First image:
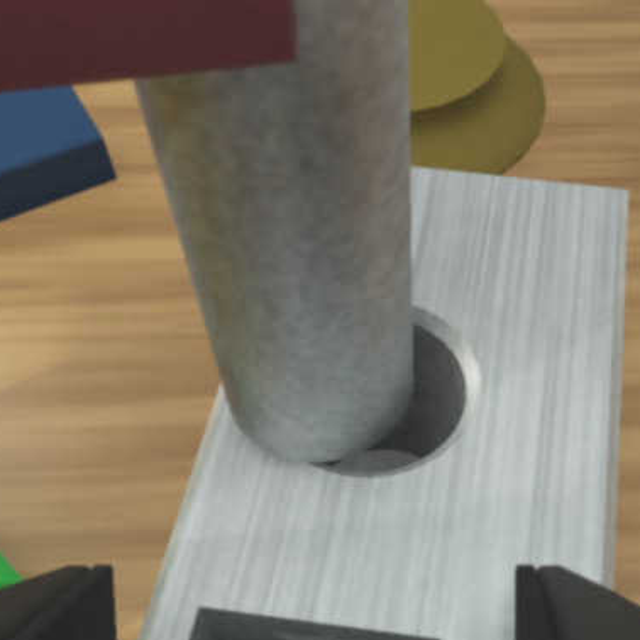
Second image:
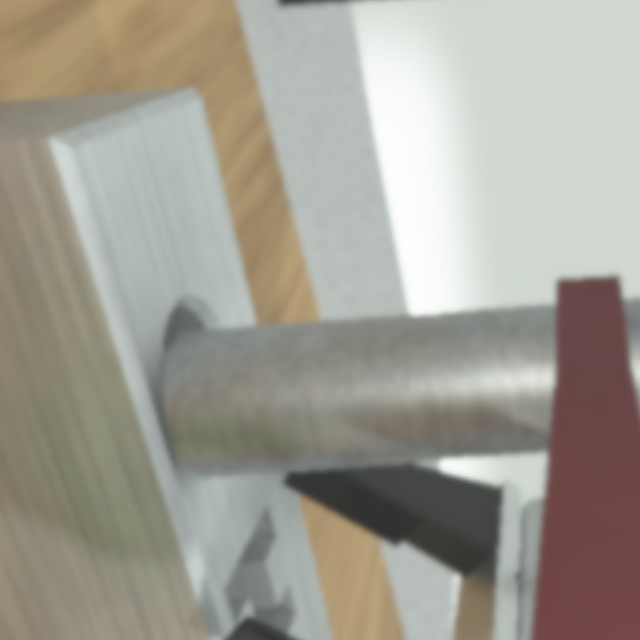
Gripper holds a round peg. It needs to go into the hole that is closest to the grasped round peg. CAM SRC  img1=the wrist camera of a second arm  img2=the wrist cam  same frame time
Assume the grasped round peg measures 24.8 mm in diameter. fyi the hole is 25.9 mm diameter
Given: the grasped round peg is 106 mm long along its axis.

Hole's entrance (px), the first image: (371, 382)
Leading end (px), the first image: (320, 382)
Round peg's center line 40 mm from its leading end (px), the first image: (284, 146)
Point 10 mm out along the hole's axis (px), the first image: (367, 336)
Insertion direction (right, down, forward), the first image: [-0.02, 0.56, 0.83]
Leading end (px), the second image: (197, 404)
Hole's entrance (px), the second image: (201, 379)
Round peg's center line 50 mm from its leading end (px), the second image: (494, 382)
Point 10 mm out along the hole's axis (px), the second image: (259, 375)
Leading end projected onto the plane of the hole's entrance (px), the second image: (190, 405)
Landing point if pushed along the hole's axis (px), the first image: (321, 387)
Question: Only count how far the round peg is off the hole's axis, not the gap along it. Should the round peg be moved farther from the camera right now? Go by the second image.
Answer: Yes
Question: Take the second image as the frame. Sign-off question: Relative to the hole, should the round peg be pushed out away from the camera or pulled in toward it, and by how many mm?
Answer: Out away from the camera, 5.3 mm
